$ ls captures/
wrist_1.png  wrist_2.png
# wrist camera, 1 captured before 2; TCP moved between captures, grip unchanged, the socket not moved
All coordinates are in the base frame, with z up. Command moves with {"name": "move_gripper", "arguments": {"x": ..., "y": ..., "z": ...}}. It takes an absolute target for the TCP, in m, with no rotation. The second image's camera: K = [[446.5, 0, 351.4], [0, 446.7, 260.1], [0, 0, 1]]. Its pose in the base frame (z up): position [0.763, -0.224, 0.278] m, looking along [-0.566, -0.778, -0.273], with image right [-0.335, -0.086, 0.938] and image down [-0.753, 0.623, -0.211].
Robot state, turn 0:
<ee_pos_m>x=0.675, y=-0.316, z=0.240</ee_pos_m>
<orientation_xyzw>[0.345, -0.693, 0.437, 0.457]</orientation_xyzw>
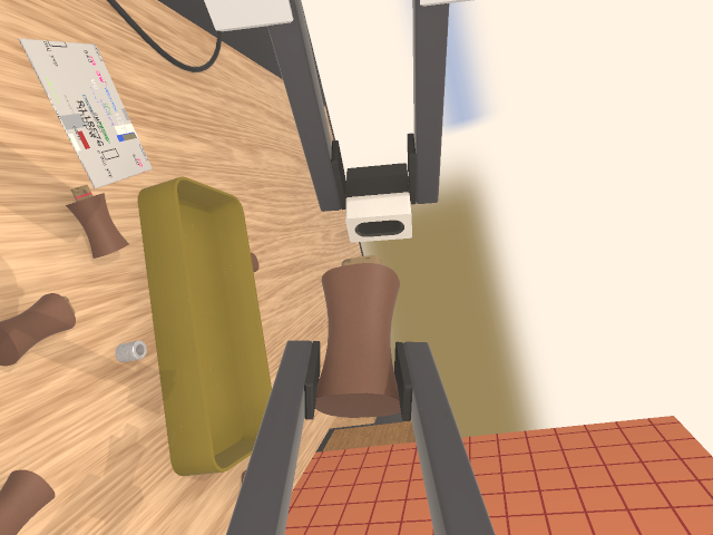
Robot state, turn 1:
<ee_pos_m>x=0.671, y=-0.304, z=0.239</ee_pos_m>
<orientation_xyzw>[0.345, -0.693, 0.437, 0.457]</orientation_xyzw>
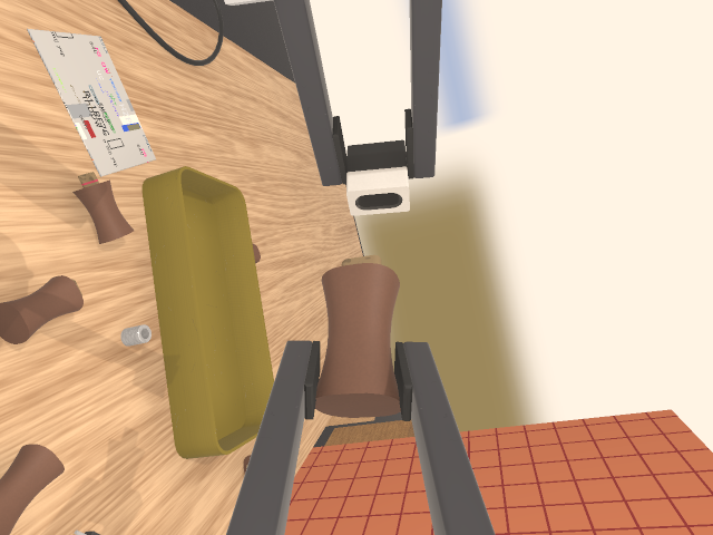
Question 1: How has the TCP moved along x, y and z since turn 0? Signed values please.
x=-0.004, y=0.012, z=-0.001

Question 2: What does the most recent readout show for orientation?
[0.345, -0.693, 0.437, 0.457]

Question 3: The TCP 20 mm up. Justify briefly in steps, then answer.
Now at x=0.671, y=-0.304, z=0.239
Move by x=0.000, y=0.000, z=0.020
x: 0.671 + 0.000 = 0.671
y: -0.304 + 0.000 = -0.304
z: 0.239 + 0.020 = 0.259
So: {"name": "move_gripper", "arguments": {"x": 0.671, "y": -0.304, "z": 0.259}}
